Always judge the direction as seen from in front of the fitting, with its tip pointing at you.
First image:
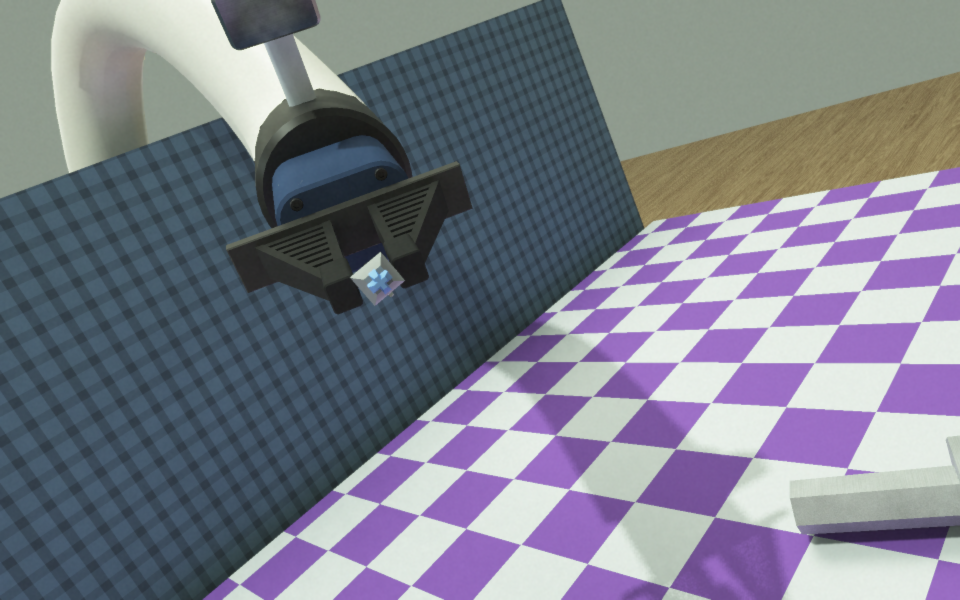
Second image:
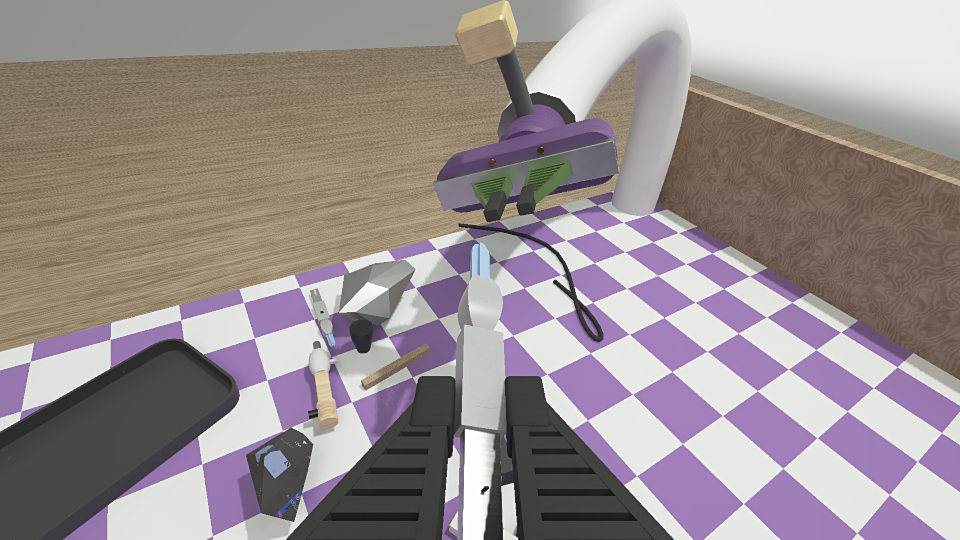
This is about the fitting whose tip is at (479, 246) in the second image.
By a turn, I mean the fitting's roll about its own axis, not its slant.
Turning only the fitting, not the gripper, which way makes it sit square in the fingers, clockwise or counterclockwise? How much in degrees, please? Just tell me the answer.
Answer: Clockwise, 19°

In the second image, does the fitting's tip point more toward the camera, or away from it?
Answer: Away

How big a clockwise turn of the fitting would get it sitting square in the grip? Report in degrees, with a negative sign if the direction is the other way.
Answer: 19
